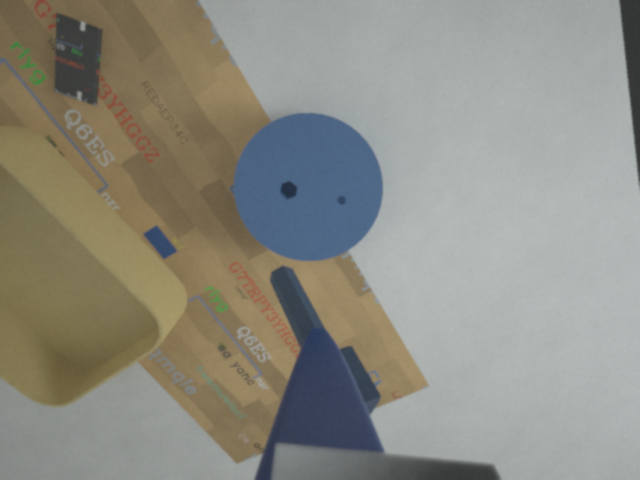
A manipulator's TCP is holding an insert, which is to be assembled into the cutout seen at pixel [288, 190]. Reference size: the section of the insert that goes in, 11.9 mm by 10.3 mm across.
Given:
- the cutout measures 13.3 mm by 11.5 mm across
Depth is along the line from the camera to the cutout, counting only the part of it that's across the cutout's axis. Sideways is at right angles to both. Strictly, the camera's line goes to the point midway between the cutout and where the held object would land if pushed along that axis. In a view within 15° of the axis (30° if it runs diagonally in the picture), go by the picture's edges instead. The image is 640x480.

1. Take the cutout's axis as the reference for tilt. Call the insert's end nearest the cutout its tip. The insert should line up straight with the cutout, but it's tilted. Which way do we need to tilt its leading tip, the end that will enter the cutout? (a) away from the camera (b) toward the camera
a
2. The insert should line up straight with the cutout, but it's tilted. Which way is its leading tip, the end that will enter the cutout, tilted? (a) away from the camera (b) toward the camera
b
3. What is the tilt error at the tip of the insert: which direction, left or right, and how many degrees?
Left, 31.9°
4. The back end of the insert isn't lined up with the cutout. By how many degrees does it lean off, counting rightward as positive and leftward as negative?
+31.9°
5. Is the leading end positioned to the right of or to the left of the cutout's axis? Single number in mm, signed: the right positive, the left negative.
12.4
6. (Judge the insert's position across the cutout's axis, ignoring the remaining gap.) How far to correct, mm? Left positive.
12.4 mm
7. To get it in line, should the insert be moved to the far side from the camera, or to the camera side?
To the camera side, 17.6 mm.
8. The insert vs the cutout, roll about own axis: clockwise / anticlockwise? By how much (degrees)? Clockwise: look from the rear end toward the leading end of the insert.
2.4° anticlockwise
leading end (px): x=281, y=274
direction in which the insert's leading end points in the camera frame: [-0.41, -0.63, 0.66]
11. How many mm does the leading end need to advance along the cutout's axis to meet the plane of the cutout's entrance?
Unclear from nearly end-on: about 75 to 99 mm. A look from the side would settle it.
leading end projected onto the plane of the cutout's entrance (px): x=296, y=219
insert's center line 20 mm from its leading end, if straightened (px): x=274, y=297
